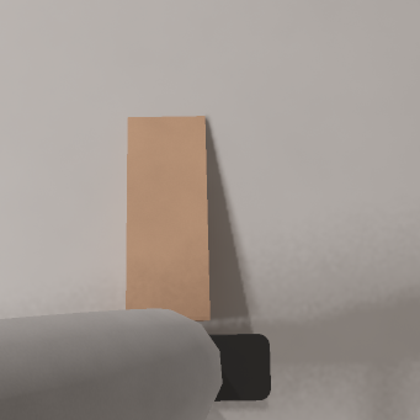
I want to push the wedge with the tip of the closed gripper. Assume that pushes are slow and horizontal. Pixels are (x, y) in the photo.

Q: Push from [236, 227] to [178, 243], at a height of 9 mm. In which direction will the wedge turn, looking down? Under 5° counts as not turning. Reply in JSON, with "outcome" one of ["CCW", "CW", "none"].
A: {"outcome": "none"}
